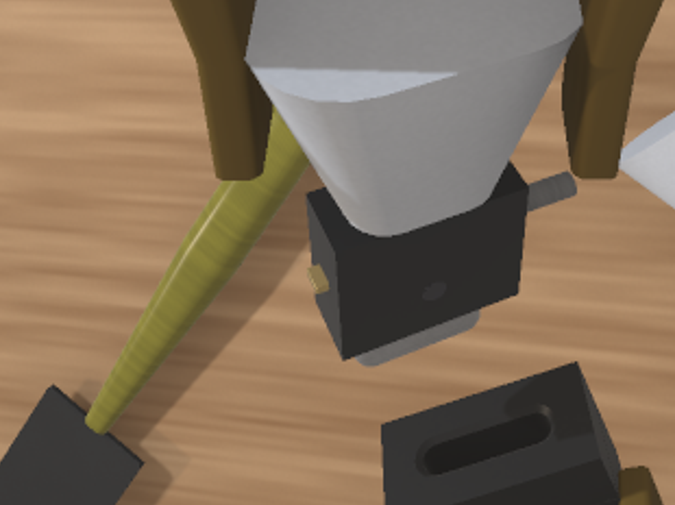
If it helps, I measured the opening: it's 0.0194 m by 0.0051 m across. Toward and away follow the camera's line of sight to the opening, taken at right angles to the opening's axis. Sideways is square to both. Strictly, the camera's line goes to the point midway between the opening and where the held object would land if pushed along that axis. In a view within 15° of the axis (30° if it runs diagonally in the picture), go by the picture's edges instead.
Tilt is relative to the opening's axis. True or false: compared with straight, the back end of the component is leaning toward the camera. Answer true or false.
true

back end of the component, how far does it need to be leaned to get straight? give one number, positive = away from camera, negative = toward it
+13°

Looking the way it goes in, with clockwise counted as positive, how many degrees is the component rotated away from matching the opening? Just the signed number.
-19

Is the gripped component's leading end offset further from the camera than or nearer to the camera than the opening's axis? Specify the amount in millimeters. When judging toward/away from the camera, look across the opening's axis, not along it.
5.8 mm further

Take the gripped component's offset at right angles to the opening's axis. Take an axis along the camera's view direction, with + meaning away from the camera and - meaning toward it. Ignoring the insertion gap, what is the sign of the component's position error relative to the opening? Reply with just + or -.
+

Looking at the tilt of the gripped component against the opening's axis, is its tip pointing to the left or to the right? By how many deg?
17° left

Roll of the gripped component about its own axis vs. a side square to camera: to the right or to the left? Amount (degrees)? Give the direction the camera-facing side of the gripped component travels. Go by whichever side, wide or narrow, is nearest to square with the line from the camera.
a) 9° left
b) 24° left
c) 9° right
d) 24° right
d

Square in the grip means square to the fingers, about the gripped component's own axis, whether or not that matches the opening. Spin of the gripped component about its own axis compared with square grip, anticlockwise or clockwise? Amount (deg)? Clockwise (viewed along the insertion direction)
24° anticlockwise
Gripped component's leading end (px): [417, 336]
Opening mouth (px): [484, 440]
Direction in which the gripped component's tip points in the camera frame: [-0.04, 0.77, 0.64]
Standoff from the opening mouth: 18.6 mm
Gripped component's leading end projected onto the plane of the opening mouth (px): [462, 416]
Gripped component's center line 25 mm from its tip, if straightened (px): [347, 210]
